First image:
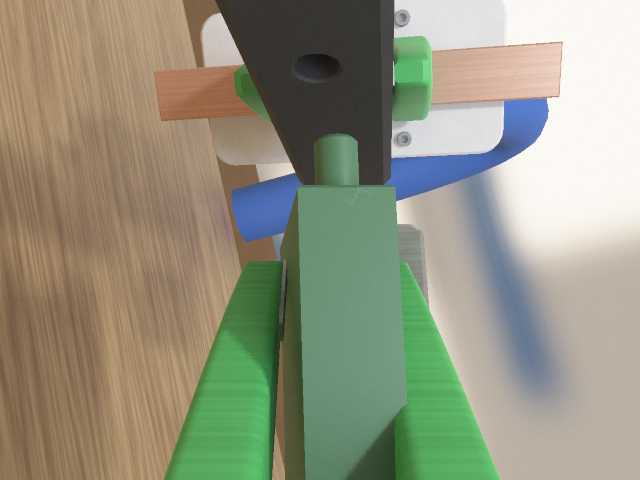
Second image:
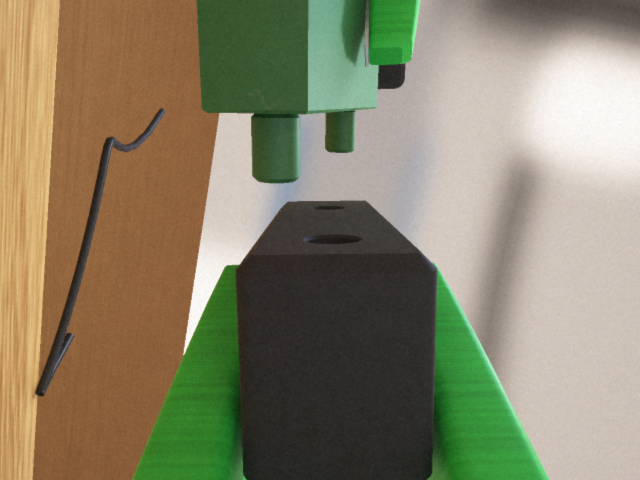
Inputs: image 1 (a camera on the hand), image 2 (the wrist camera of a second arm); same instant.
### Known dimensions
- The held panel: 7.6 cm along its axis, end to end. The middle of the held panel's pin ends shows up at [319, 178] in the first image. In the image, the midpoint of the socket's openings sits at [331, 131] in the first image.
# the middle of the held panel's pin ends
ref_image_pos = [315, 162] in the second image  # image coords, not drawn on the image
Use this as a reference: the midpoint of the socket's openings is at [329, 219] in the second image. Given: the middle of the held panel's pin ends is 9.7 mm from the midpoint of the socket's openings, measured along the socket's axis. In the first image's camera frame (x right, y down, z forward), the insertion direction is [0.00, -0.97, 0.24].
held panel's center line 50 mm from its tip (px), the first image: [328, 460]
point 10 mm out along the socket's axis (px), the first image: [331, 180]
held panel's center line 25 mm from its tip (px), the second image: [316, 4]
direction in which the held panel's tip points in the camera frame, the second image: [-0.01, 0.97, 0.26]
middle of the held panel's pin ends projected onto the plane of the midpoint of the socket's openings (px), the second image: [316, 219]
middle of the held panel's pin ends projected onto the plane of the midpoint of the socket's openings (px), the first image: [319, 130]
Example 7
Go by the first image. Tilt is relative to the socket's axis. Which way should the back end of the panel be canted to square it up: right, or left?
It should be canted left.
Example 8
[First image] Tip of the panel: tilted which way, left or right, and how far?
2° to the left
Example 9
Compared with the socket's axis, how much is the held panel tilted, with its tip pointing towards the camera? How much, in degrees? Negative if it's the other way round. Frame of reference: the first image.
6
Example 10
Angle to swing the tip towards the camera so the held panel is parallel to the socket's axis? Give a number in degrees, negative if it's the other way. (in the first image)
-6
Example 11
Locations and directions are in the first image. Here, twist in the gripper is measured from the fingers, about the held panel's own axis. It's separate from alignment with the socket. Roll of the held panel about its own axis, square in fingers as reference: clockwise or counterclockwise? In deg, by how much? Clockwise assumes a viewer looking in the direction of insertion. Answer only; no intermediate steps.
clockwise, 6°
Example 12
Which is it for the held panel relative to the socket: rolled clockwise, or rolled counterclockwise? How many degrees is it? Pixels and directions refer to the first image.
clockwise, 14°
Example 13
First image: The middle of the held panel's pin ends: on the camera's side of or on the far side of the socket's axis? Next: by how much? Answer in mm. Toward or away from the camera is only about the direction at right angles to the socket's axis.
0 mm
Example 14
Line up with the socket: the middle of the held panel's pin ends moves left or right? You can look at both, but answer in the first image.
right
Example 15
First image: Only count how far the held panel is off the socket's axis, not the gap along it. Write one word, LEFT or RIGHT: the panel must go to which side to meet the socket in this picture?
RIGHT
